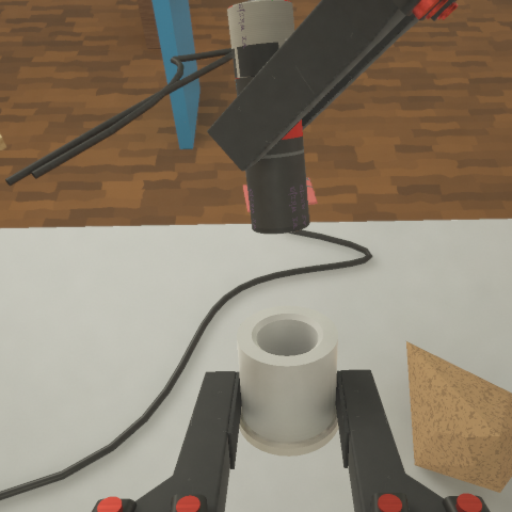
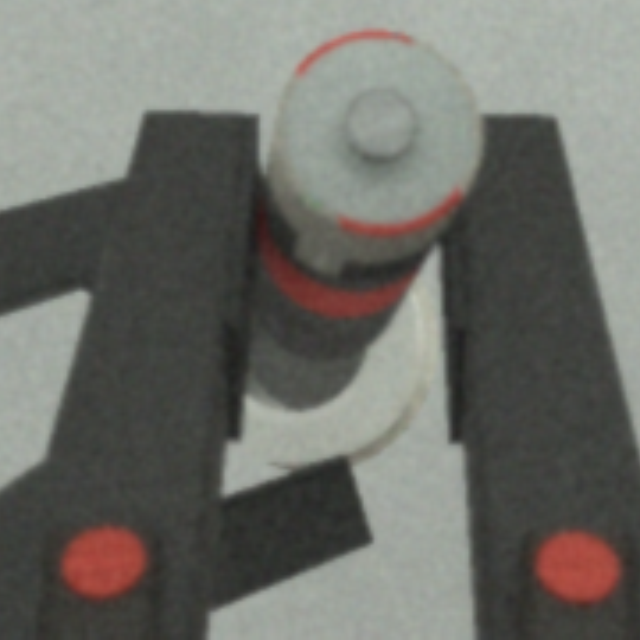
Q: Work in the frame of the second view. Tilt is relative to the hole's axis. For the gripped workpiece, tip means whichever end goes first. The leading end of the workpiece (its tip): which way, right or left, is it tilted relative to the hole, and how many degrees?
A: Left, 9°
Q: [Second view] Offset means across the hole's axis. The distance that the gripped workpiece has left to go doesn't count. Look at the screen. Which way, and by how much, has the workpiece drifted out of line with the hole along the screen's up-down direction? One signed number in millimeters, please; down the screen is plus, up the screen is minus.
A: -3.1 mm
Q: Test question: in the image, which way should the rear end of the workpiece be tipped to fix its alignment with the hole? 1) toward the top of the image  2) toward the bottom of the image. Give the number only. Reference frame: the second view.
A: 2
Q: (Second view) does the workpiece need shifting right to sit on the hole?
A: no
